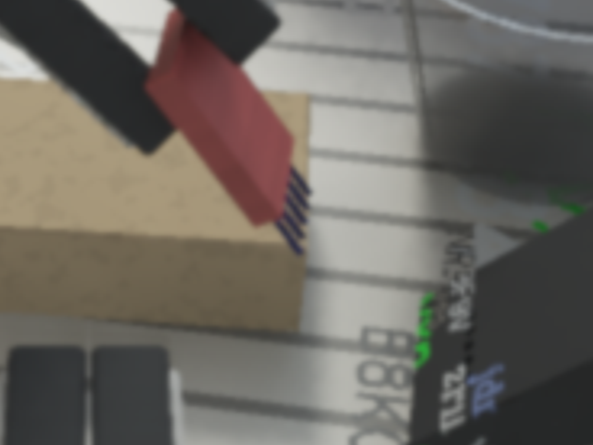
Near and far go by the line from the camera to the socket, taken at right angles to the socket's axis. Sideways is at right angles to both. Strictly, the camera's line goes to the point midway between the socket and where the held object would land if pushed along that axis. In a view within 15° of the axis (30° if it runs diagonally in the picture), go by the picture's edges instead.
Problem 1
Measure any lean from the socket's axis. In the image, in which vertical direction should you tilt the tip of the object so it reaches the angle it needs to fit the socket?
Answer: Up

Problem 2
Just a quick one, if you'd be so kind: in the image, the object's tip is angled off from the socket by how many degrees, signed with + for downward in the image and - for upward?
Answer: +9°

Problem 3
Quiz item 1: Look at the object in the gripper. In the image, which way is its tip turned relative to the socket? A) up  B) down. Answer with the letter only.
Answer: B

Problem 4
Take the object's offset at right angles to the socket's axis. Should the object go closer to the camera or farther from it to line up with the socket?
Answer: Closer

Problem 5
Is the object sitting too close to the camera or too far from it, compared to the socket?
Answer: Too far

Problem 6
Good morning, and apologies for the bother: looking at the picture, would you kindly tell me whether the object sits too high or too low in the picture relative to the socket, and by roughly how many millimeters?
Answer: Too low, by 2.4 mm

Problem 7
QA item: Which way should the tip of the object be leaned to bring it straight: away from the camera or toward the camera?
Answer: The tip should be leaned 6° toward the camera.

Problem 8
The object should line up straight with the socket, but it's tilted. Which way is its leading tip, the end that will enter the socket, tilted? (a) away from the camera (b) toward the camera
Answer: a

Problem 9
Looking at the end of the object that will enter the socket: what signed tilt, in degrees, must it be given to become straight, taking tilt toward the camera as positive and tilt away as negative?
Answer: 6°

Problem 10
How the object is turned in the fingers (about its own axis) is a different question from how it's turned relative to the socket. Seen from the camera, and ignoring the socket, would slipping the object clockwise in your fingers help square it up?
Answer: No

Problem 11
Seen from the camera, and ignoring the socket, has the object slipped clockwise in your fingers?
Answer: Yes

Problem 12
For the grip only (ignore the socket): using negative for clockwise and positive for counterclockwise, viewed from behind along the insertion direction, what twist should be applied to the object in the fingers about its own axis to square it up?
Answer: 25°
